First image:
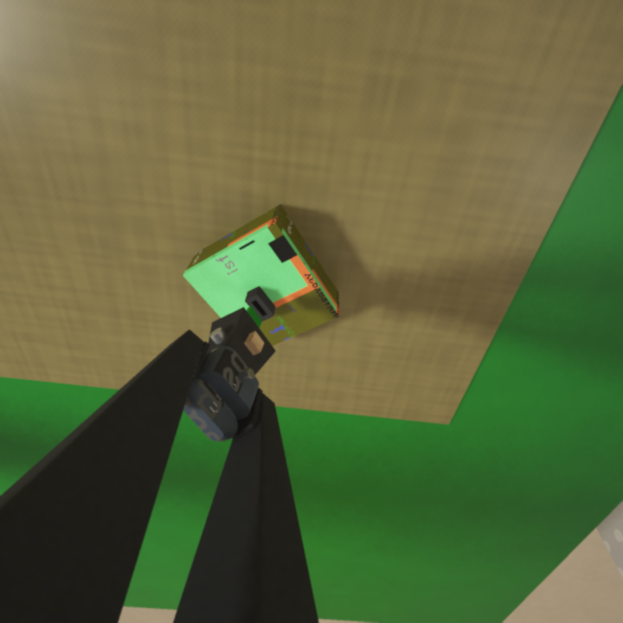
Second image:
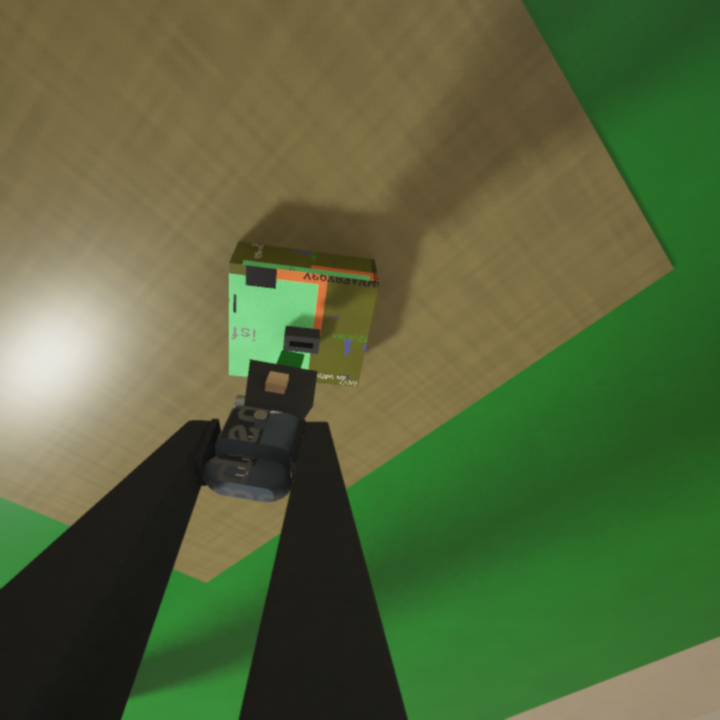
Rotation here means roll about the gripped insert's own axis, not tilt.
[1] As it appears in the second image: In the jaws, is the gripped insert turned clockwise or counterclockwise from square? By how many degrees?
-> 9° clockwise
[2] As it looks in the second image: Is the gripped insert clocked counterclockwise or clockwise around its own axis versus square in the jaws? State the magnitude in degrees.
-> 9° clockwise
